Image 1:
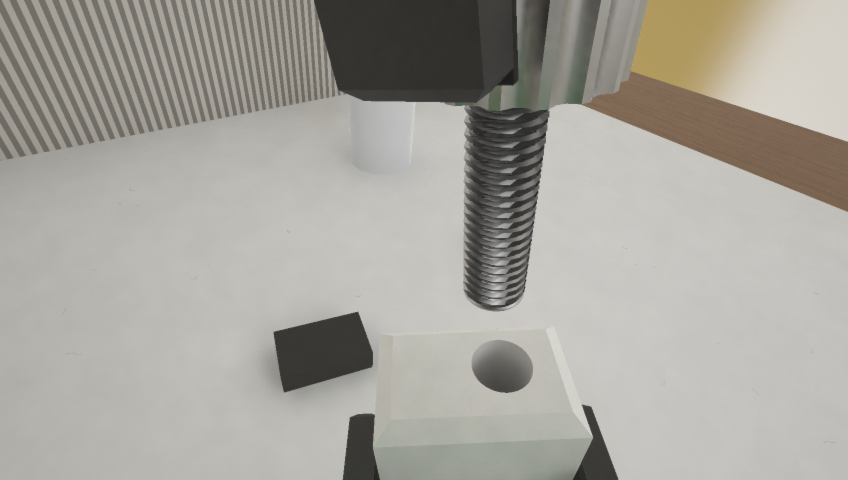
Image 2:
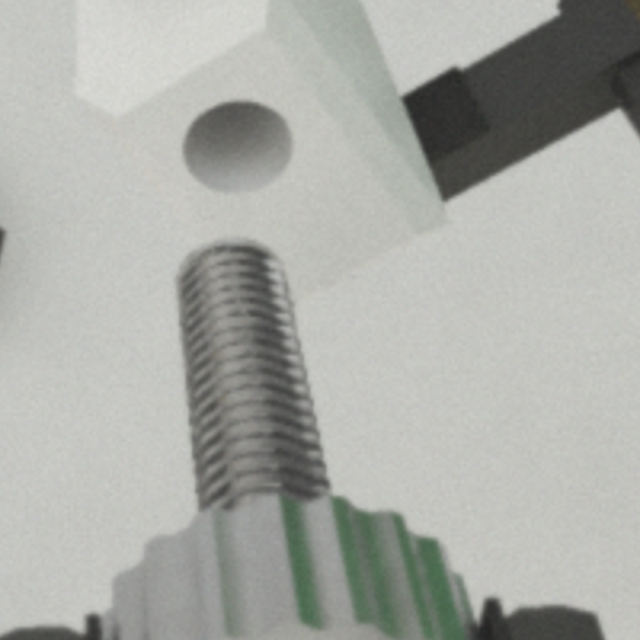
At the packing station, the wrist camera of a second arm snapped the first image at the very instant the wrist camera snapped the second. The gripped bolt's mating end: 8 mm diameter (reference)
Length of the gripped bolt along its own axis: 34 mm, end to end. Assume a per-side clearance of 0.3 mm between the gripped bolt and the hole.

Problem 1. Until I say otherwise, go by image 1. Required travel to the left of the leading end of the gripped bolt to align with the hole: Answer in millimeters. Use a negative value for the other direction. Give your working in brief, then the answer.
Tip at (493, 289), hole at (501, 364)
Gap along the axis ≈ 12.0 mm
Pushed straight in, it lands at (486, 347)
Its miss has a component of 17.4 px to the left
Scale that way ≈ 7.1 px/mm
Offset = 17.4 / 7.1 = 2.5 mm
So: -2.5
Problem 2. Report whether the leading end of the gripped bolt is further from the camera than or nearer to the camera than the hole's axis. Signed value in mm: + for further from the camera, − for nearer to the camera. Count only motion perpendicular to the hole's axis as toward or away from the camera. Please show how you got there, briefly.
Image 1: tip at (493, 289), hole at (501, 364)
Image 2: tip at (230, 279), hole at (238, 148)
Let g be the gap along the axis, d the offset away from image 1's camera, and s the offset to the right in image 1
s ≈ -2.5 mm
In image 1 it looks 8.9 mm out along the axis: 0.58 g + 0.82 d + 0.03 s = 8.9
In image 2 it looks -2.1 mm across the axis (right is positive): -0.99 d - 0.15 s = -2.1
Solving: g = 11.9 mm, d = 2.5 mm
So: 2.5
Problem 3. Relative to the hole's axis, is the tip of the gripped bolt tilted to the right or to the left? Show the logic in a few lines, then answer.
Tip at (493, 289)
20 mm back along its center line: (504, 146)
If it were straight, that would be at (509, 147)
The difference has a component of 5.7 px to the left
At about 10.31 px/mm, that's 5.7 / 10.31 = 0.6 mm
Its rear end leans asin(0.6 / 20) = 2° that way, so its tip points to the right
So: right
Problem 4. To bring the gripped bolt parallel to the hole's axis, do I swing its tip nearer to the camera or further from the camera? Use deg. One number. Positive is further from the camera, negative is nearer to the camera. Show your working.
If it were straight, the gripped bolt would be seen about 45° from end-on
It's seen about 45° from end-on
Its rear end leans 45 - 45 = 0°
So: 0
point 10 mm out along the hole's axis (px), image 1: (509, 318)
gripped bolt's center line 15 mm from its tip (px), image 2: (255, 441)
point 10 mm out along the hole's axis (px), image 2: (251, 225)
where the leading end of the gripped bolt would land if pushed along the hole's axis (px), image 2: (216, 182)
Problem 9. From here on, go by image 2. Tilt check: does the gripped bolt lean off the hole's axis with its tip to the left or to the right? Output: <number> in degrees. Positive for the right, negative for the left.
0
